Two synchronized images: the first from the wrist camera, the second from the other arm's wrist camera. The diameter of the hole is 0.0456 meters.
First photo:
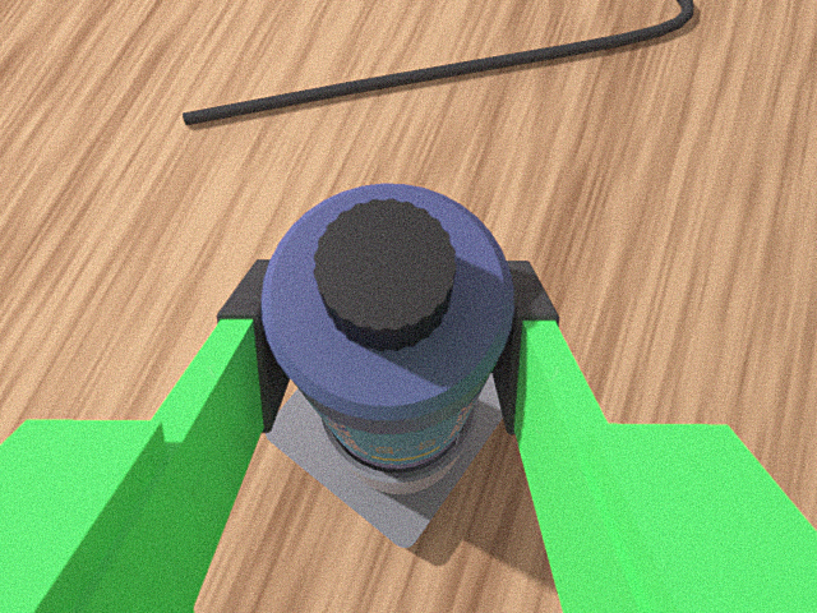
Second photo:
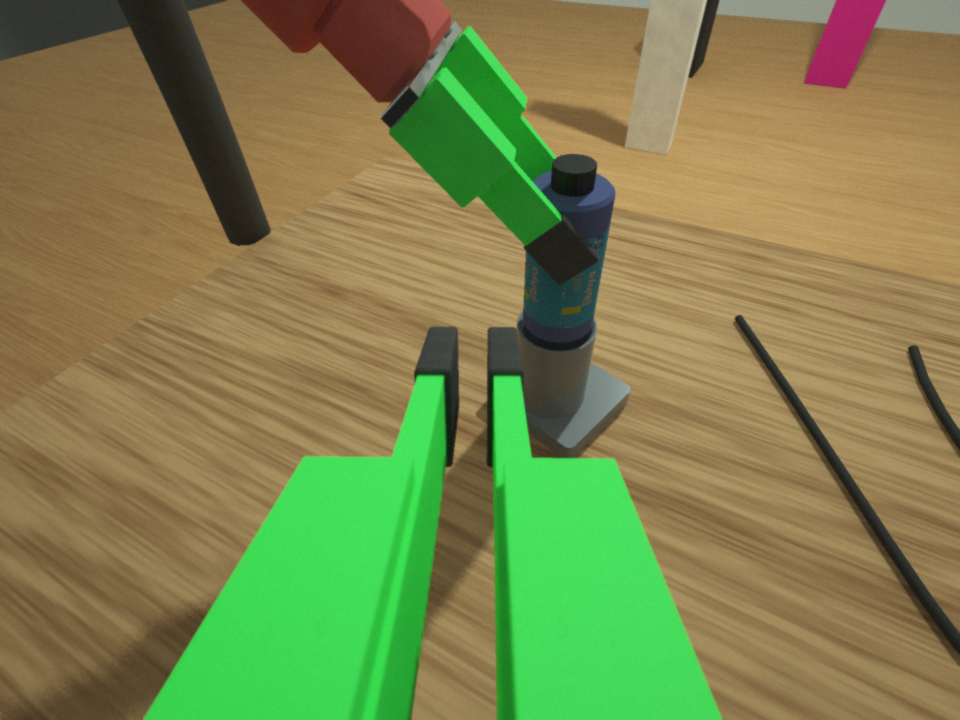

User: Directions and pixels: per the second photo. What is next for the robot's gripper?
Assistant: It's lined up and straight, so push it straight in.
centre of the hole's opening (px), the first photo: [397, 397]
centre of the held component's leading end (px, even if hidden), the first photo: [397, 395]
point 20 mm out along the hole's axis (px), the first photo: [395, 384]
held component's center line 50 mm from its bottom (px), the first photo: [393, 352]
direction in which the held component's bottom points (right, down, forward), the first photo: [0.01, 0.34, 0.94]
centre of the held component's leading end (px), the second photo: [557, 320]
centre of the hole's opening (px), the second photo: [556, 324]
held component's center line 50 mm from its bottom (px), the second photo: [564, 254]
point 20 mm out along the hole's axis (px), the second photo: [559, 300]
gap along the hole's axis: 3.1 mm
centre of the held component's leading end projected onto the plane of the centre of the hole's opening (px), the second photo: [557, 324]
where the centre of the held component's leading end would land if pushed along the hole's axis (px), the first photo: [397, 397]
